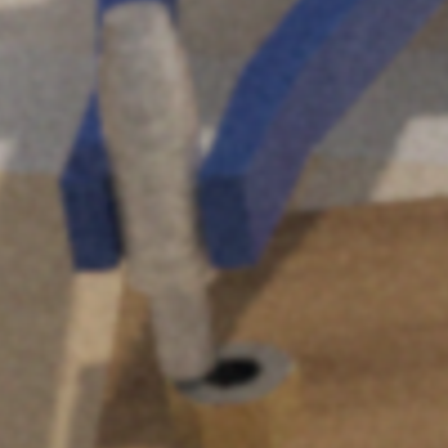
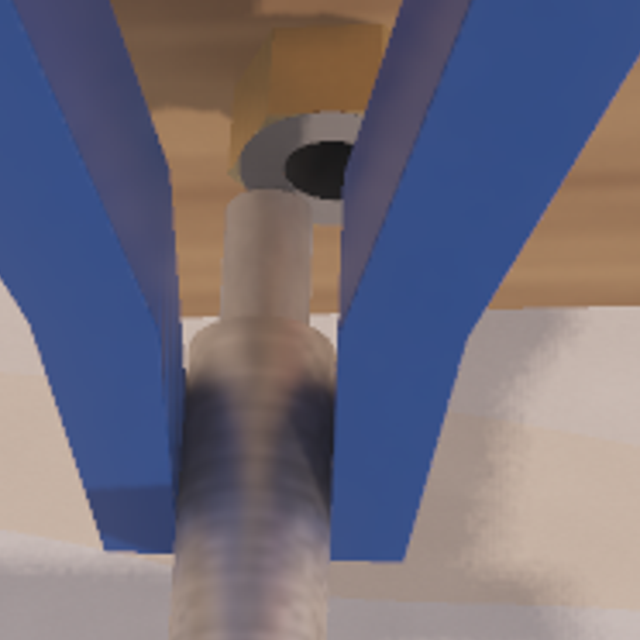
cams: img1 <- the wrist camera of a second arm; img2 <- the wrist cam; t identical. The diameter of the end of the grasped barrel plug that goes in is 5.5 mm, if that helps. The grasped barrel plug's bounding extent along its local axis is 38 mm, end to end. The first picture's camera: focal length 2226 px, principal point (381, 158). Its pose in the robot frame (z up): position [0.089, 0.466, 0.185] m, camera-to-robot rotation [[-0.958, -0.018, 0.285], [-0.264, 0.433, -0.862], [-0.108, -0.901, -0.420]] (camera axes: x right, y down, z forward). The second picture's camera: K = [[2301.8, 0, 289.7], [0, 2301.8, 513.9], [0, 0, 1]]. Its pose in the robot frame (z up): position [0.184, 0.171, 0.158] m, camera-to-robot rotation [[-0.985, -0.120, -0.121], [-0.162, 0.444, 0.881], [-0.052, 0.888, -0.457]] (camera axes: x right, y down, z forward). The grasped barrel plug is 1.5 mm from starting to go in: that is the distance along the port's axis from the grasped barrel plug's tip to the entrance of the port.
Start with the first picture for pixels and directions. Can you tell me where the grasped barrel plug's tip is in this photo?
(189, 370)
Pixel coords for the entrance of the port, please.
(232, 372)
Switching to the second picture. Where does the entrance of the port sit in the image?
(334, 170)
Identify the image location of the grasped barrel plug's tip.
(270, 203)
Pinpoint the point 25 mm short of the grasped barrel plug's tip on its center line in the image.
(251, 563)
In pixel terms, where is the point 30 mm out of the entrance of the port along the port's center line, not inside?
(311, 609)
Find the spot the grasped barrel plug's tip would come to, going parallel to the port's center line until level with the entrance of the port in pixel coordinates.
(271, 184)
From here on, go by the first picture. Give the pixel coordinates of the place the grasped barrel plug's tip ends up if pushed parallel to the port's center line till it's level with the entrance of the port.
(191, 383)
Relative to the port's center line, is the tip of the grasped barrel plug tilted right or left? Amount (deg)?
left, 1°
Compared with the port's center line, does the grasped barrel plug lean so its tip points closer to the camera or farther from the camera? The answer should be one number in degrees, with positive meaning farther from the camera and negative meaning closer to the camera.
0
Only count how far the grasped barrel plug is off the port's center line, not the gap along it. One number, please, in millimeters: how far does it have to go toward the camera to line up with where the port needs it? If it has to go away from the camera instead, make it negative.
-0.7 mm
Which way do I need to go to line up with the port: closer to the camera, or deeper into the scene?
Deeper into the scene.
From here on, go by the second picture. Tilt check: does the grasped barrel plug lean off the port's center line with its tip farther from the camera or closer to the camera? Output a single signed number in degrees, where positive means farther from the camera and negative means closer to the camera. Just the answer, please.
0
